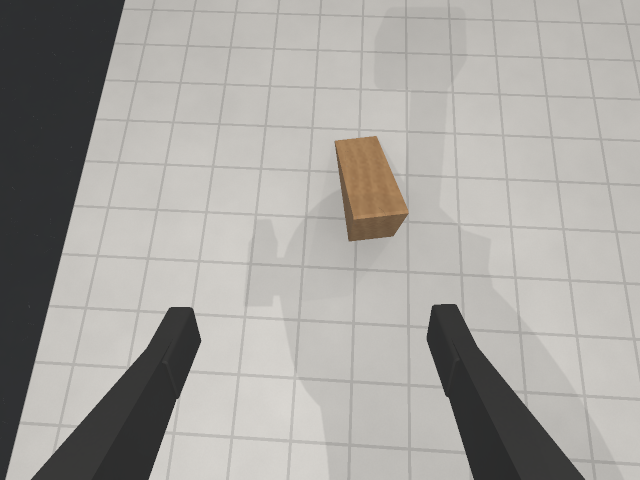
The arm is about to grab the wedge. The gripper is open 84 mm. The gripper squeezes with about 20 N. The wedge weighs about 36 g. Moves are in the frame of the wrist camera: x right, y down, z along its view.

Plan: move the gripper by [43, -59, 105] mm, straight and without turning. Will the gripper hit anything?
No

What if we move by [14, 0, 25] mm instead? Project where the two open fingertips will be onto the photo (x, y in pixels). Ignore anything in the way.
[248, 311] and [442, 309]

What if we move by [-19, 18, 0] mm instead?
[145, 375] and [375, 373]

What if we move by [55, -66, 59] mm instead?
[339, 173] and [498, 171]

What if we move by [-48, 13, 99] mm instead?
[176, 309] and [306, 307]
